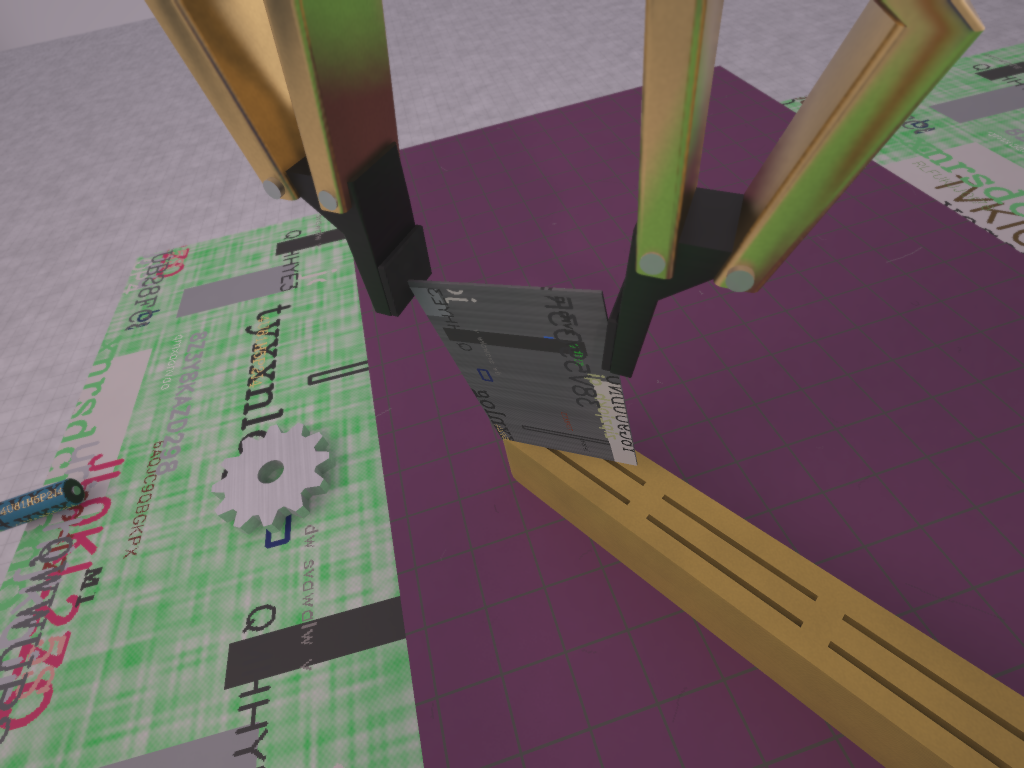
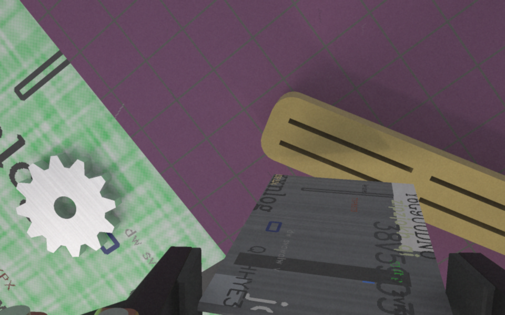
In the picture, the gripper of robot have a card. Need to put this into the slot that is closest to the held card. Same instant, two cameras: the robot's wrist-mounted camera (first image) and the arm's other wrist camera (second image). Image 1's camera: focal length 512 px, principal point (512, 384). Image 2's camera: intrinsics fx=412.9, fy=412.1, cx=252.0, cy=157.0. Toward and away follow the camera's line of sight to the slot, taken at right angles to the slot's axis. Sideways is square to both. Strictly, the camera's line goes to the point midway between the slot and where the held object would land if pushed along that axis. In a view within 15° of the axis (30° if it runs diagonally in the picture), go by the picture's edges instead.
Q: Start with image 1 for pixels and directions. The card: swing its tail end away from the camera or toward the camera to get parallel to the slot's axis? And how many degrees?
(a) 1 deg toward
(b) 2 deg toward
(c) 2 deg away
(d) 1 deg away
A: c

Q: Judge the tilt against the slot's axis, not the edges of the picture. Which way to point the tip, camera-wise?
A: Toward the camera.

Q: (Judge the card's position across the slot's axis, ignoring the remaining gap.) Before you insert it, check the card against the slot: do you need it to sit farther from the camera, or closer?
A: Farther

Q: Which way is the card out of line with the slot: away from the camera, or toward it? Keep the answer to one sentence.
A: It is out of line toward the camera.

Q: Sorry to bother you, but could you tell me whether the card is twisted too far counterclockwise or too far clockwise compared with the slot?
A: Counterclockwise

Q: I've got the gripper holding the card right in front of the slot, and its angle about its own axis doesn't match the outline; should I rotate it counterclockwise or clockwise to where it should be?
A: Rotate it 21° clockwise.

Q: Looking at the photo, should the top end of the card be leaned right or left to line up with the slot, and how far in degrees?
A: Right, 9°
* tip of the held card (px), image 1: (565, 450)
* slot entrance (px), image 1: (570, 462)
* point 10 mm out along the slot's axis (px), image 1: (569, 448)
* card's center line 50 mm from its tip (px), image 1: (532, 371)
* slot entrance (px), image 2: (340, 167)
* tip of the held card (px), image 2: (340, 179)
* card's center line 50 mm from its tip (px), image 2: (331, 242)
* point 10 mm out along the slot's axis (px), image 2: (342, 173)
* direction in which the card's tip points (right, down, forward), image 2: [0.25, -0.31, 0.92]
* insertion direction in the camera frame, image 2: [0.12, -0.22, 0.97]
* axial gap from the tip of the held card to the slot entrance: 11.9 mm
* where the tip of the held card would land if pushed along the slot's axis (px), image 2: (338, 172)
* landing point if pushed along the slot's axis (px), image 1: (566, 466)
